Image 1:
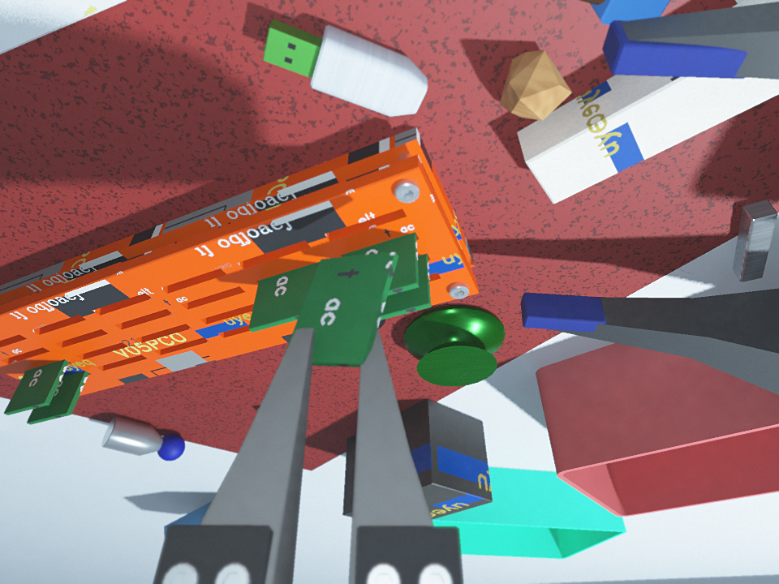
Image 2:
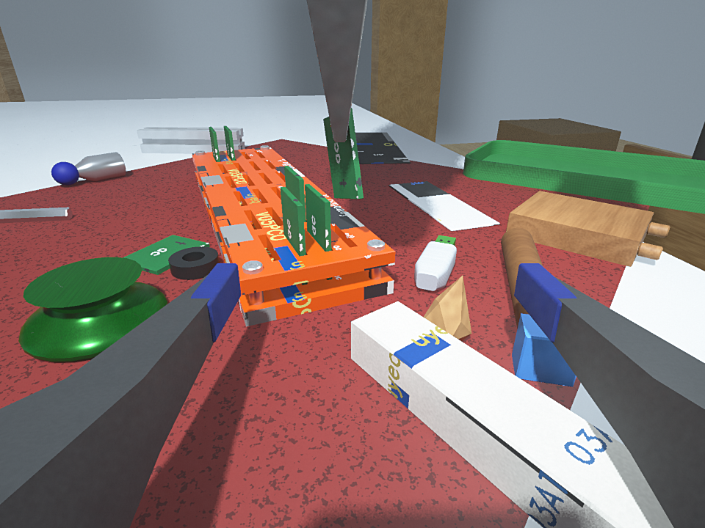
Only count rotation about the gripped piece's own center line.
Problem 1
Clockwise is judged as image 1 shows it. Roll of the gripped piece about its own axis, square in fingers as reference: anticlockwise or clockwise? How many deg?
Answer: 27 degrees anticlockwise
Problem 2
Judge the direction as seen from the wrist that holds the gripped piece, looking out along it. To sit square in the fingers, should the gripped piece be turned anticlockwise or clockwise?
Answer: Clockwise
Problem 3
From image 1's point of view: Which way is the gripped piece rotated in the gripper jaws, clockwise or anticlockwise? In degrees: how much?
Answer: 27 degrees anticlockwise
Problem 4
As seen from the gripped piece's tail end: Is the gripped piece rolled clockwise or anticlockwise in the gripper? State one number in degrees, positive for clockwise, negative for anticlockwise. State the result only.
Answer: -27
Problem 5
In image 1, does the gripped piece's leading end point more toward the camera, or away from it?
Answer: Away
